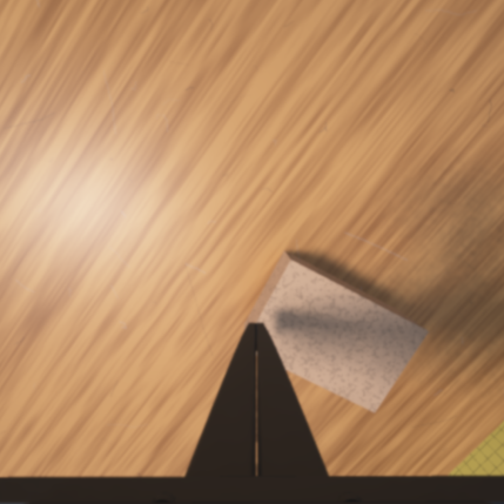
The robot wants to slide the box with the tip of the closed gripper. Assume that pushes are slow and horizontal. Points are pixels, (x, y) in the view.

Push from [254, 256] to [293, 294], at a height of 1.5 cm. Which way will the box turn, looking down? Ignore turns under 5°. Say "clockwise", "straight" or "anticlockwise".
straight
